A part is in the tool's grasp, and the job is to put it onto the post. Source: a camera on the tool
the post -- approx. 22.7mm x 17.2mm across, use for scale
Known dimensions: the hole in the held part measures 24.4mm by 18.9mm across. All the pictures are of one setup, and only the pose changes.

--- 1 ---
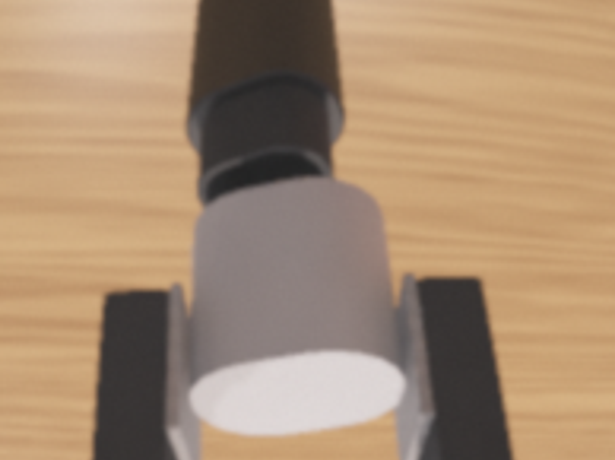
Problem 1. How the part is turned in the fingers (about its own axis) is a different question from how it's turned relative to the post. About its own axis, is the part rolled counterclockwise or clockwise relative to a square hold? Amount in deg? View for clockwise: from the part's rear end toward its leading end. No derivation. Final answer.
counterclockwise, 14 degrees

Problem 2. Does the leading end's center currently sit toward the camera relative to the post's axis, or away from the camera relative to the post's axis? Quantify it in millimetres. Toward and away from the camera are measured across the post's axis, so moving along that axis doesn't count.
toward, 9.1 mm

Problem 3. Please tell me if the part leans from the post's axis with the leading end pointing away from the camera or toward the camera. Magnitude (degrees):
toward, 3 degrees

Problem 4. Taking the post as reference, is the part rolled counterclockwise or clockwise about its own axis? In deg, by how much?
clockwise, 11 degrees

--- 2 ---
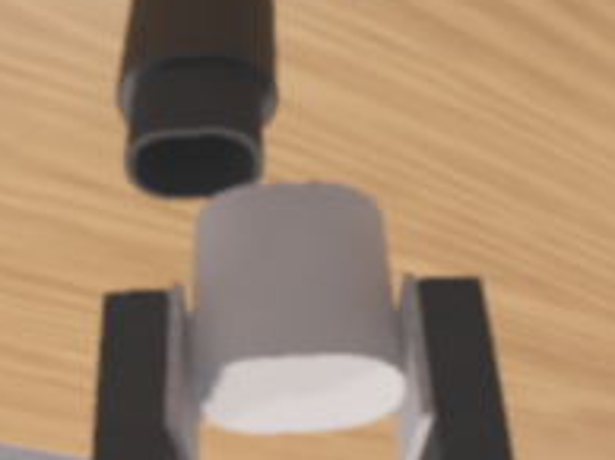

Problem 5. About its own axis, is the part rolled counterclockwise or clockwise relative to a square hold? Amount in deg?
0 degrees

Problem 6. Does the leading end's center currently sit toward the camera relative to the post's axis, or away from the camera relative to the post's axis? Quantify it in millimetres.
toward, 6.6 mm

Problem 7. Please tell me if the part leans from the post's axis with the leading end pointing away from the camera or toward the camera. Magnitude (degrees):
0 degrees

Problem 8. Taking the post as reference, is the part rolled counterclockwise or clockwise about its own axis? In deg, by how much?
0 degrees

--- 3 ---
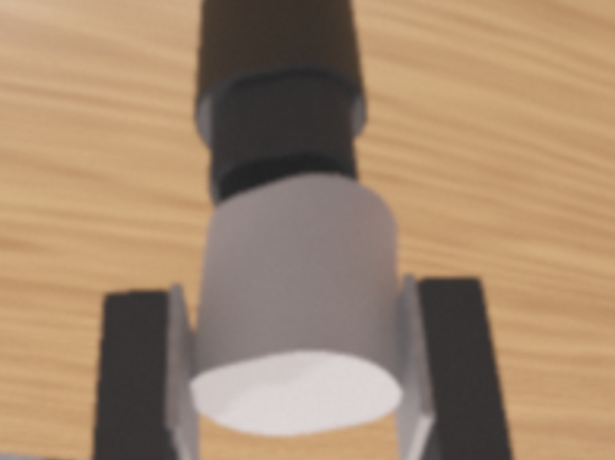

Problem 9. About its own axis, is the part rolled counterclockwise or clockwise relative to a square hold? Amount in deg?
counterclockwise, 29 degrees

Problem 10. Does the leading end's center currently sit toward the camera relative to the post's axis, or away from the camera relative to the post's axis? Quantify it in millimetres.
toward, 1.6 mm

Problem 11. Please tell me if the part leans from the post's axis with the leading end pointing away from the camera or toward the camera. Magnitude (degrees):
toward, 1 degree

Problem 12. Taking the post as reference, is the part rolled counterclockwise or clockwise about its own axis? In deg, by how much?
counterclockwise, 17 degrees
